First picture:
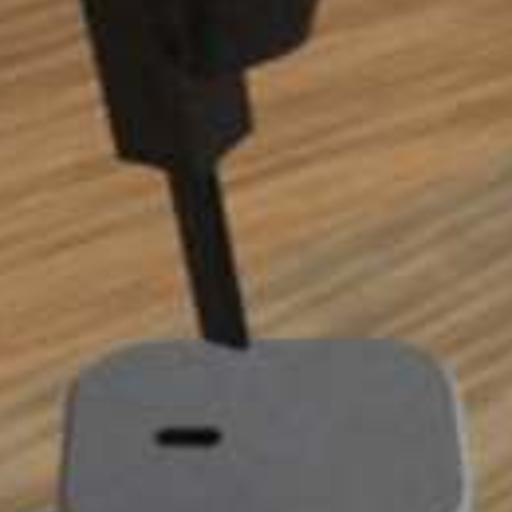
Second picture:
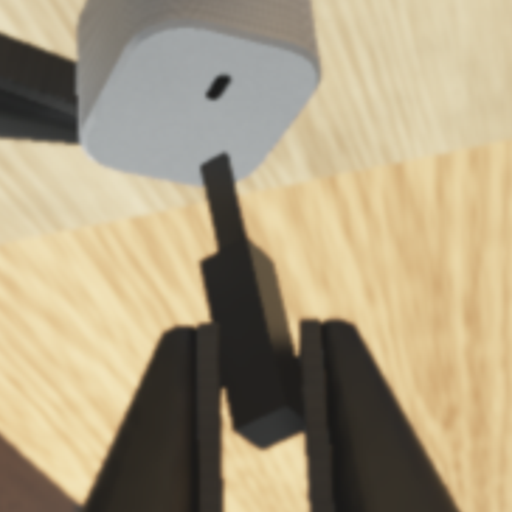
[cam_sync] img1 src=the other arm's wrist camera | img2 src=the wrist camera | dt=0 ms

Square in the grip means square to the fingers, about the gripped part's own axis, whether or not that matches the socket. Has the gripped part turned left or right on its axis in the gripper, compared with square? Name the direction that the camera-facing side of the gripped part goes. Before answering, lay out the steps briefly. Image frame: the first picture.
Across its leading end, its midline runs from [203, 334] to [249, 348]
Square in the fingers, that would run from [214, 327] to [238, 355]
So it's rolled about 29° right
=> right
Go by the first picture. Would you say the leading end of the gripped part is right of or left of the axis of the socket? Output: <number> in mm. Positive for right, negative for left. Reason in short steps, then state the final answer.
Leading end at [226, 341], socket at [188, 437]
Gap along the axis ≈ 8.1 mm
Pushed straight in, it lands at [229, 436]
Its miss has a component of 41.4 px right
Scale that way ≈ 14.6 px/mm
Offset = 41.4 / 14.6 = 2.8 mm
=> +2.8
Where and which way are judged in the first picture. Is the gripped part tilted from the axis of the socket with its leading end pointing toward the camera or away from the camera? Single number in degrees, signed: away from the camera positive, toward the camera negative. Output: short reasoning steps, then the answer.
If it were straight, the gripped part would be seen about 52° from end-on
It's seen about 55° from end-on
Its tail end leans 55 - 52 = 3° away from the camera, so its leading end points toward the camera
=> -3
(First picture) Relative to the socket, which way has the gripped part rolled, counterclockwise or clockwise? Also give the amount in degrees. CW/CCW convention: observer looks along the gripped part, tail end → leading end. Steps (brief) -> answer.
Across its leading end, its midline runs from [203, 334] to [249, 348]
Matched to the socket, that would run from [197, 345] to [254, 337]
So it's rolled about 35° clockwise
=> clockwise, 35°
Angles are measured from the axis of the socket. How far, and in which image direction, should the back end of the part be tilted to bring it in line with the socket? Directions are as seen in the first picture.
8° to the right
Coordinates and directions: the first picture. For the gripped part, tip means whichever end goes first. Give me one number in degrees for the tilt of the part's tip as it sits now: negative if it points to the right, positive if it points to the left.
-8°
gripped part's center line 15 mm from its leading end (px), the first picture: [184, 135]
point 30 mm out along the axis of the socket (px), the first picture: [163, 30]
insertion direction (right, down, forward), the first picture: [0.01, 0.68, 0.74]
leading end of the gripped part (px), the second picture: [214, 160]
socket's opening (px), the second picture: [218, 87]
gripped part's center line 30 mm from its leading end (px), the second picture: [263, 383]
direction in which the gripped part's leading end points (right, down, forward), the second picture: [-0.19, -0.82, 0.55]
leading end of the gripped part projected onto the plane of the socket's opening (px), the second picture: [208, 102]
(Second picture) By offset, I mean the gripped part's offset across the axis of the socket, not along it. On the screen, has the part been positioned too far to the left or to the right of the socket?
It has been positioned too far to the left.
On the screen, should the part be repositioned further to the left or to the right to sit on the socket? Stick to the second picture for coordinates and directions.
It should be repositioned further to the right.
